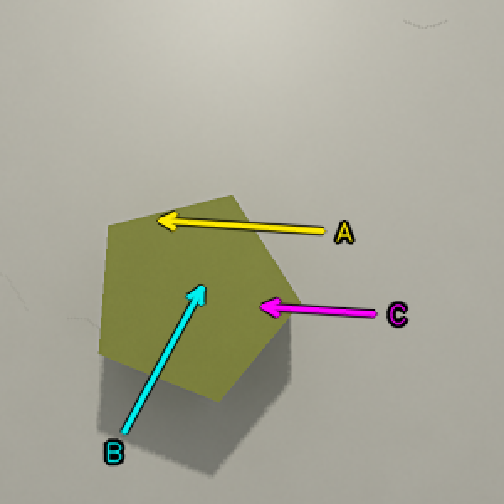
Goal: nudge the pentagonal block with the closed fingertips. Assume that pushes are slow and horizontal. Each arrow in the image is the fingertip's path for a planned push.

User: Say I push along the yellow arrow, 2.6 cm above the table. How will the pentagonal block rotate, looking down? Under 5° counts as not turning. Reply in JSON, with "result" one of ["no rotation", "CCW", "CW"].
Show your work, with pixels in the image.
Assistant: The push goes from (322, 231) to (161, 220).
In the image, it goes mostly left.
The center of mass is at (192, 299).
The push's line passes above the center of mass.
Pushing left, above the center of mass, turns it counterclockwise.
Answer: {"result": "CCW"}
